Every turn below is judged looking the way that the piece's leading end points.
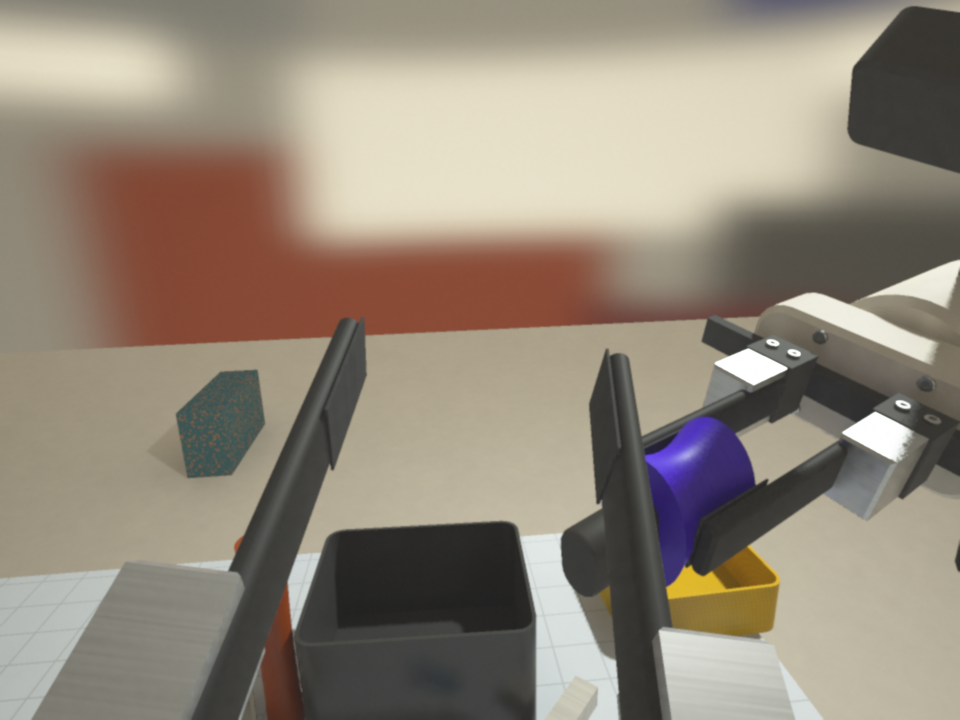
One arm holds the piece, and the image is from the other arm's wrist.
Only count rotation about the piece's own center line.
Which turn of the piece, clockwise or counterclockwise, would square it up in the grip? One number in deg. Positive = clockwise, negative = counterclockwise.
-15
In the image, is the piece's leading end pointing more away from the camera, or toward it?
Toward
